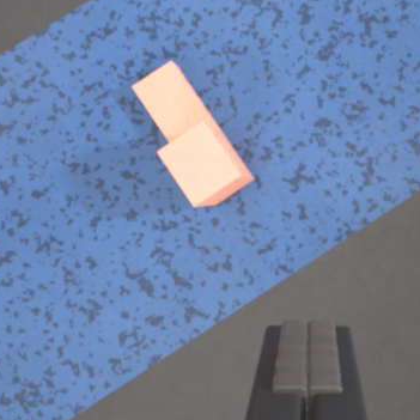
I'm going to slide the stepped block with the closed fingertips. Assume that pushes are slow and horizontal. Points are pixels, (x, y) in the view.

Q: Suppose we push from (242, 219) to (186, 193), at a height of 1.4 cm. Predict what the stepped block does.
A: It slides, and turns clockwise by about 35° (seen from above).
